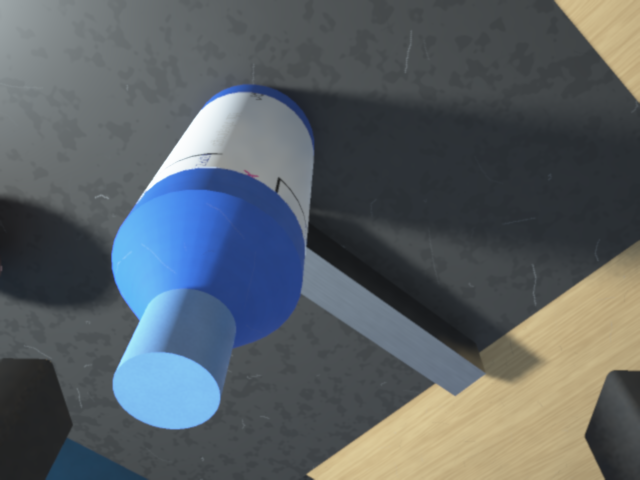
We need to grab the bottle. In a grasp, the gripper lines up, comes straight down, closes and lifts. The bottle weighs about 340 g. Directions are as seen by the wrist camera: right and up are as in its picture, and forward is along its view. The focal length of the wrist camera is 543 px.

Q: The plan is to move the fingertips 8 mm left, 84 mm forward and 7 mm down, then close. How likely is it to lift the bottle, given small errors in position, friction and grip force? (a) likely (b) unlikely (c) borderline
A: b
